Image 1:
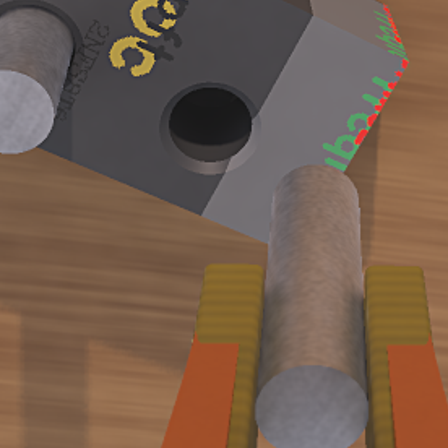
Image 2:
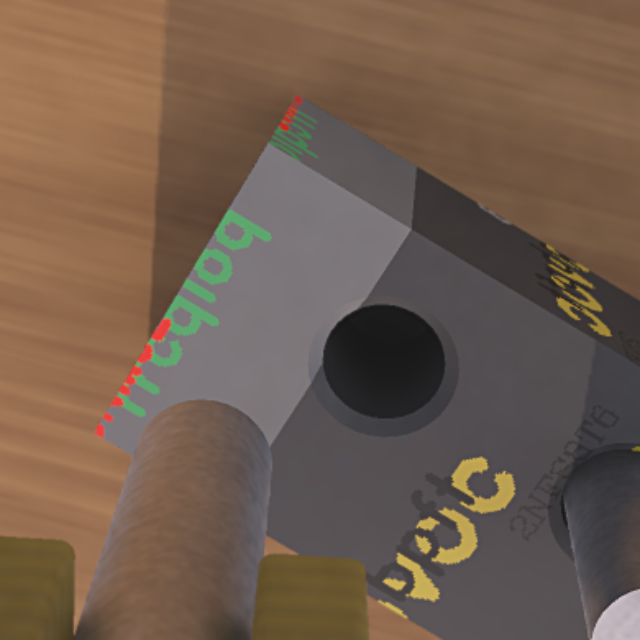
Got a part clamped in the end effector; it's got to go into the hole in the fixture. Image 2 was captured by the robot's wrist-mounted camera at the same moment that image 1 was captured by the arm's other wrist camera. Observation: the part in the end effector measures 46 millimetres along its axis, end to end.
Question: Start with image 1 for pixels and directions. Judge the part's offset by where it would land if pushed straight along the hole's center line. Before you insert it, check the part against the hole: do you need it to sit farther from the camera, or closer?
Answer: Closer
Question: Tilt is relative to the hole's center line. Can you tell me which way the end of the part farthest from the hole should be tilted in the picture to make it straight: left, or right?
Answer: Right
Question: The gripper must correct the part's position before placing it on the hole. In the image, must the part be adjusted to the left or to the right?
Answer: To the left
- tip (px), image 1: (315, 203)
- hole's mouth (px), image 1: (210, 129)
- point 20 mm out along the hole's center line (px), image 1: (210, 188)
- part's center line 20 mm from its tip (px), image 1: (314, 279)
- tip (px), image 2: (203, 463)
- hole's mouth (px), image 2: (383, 367)
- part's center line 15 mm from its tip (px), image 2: (183, 558)
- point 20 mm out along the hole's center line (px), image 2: (372, 456)
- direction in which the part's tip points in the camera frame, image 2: [0.03, -0.23, 0.97]
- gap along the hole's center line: 24.8 mm
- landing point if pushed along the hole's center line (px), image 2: (246, 352)
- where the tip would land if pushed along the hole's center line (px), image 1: (303, 128)
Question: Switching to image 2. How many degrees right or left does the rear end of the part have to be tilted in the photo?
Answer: 5° left.
